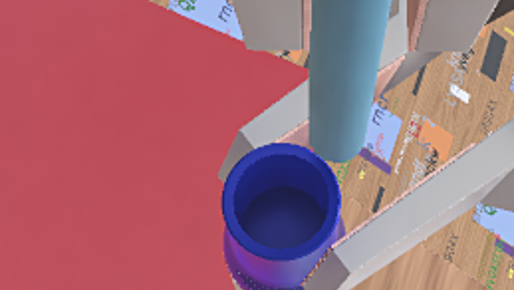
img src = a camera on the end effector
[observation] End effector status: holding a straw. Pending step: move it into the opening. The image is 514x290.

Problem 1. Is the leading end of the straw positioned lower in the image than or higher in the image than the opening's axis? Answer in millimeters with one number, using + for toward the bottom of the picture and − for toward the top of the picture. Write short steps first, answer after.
Leading end at (337, 134), opening at (281, 200)
Gap along the axis ≈ 16.3 mm
Pushed straight in, it lands at (334, 155)
Its miss has a component of 45.9 px toward the top of the picture
Scale that way ≈ 5.91 px/mm
Offset = 45.9 / 5.91 = 7.8 mm
Answer: -7.8
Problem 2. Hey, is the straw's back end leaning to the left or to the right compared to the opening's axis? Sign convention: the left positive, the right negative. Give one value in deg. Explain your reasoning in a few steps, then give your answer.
Leading end at (337, 134)
50 mm back along its center line: (345, 46)
If it were straight, that would be at (345, 46)
The difference has a component of 0.0 px to the right
At about 8.05 px/mm, that's 0.0 / 8.05 = 0.0 mm
Its back end leans asin(0.0 / 50) = 0° that way
Answer: 0
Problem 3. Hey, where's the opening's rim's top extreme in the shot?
(282, 153)
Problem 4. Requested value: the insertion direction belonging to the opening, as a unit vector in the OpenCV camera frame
[-0.03, 0.26, 0.96]
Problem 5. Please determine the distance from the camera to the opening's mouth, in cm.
24.5 cm
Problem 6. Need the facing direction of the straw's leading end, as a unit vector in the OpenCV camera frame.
[-0.03, 0.26, 0.96]
